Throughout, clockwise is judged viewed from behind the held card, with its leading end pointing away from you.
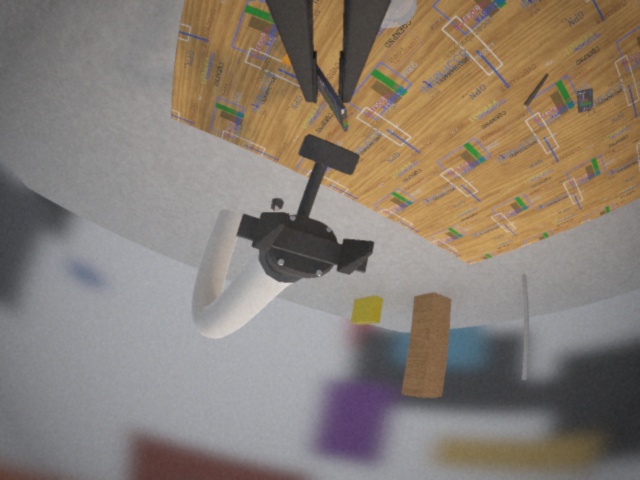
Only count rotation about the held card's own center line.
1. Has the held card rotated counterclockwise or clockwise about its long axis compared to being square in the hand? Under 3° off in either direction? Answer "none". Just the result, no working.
Counterclockwise
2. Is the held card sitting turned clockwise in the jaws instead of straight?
No
